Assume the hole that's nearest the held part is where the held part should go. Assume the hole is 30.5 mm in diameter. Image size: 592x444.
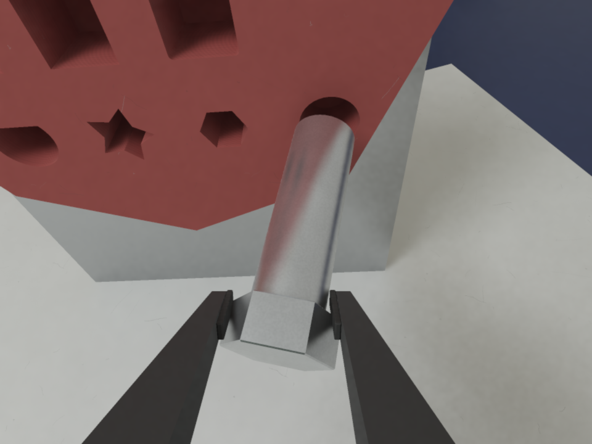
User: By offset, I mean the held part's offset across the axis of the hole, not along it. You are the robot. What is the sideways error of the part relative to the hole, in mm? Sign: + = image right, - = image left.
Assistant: -3.1 mm

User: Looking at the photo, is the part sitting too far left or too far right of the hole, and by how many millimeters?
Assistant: Too far left, 3.1 mm

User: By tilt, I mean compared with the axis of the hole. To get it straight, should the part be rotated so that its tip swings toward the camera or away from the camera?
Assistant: Away from the camera

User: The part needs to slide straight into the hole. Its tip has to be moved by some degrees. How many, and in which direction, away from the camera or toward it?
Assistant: 9 degrees, away from the camera.

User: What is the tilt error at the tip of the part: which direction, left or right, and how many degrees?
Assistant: Right, 13°

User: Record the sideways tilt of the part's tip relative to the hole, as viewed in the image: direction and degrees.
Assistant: Right, 13°
